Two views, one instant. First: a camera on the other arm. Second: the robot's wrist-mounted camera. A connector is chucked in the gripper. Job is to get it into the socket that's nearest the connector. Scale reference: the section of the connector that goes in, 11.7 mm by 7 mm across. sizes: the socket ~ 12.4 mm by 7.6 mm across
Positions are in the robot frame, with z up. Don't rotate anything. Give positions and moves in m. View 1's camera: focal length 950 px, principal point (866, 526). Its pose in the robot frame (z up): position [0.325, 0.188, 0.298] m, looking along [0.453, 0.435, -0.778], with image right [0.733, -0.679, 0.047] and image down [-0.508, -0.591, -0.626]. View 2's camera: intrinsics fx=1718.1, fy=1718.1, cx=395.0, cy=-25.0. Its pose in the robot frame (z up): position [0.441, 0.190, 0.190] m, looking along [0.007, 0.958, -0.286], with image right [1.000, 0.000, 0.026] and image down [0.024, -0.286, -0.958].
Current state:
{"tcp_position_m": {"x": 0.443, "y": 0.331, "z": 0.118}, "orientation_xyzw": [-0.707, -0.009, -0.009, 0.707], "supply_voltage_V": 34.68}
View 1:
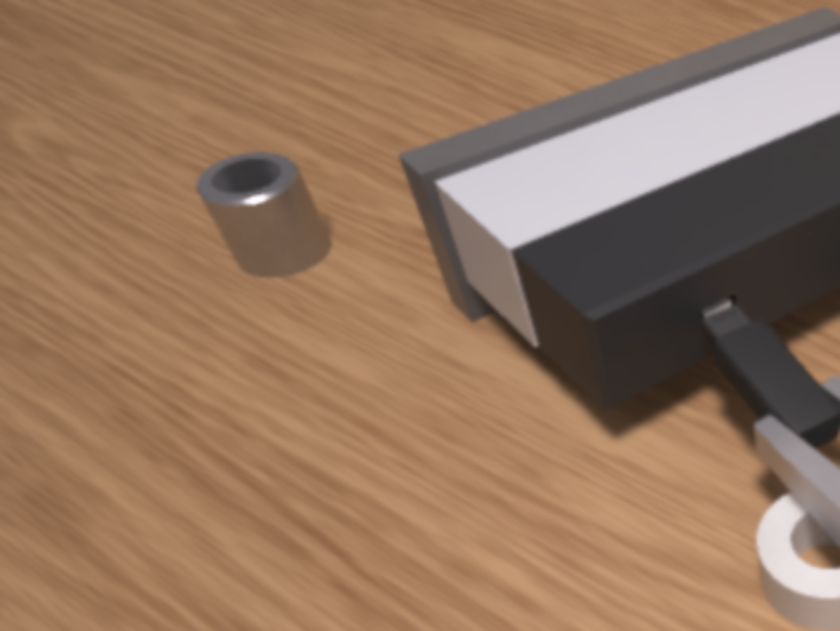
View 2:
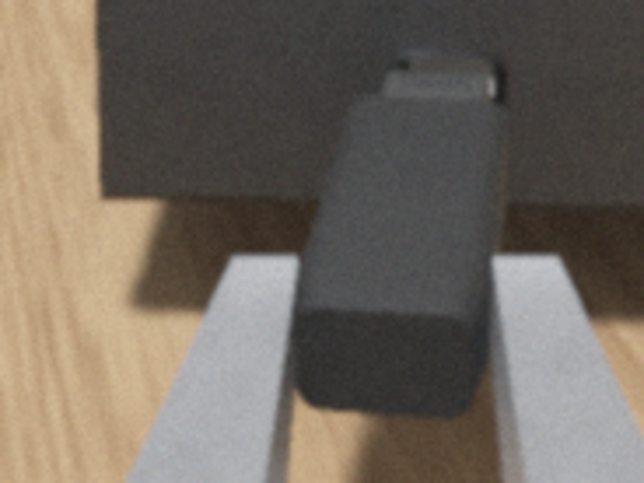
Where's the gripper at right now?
{"x": 0.443, "y": 0.331, "z": 0.118}
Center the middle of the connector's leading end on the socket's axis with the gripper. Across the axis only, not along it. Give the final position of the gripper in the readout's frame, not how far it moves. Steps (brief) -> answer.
Now at {"x": 0.443, "y": 0.331, "z": 0.118}
Move by {"x": 0.002, "y": 0.000, "z": 0.001}
x: 0.443 + 0.002 = 0.445
y: 0.331 + 0.000 = 0.331
z: 0.118 + 0.001 = 0.119
Answer: {"x": 0.445, "y": 0.331, "z": 0.119}
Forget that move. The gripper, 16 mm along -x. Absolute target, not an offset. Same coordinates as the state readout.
{"x": 0.427, "y": 0.331, "z": 0.118}
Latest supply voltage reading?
34.68 V
